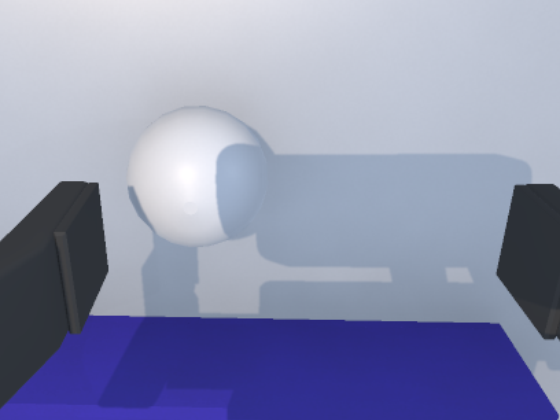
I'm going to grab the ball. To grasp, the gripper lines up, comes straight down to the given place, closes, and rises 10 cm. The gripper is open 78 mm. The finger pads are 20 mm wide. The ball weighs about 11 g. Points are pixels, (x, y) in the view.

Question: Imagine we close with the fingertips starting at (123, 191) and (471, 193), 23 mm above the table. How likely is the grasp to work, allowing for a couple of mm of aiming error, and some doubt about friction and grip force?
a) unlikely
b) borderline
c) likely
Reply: b
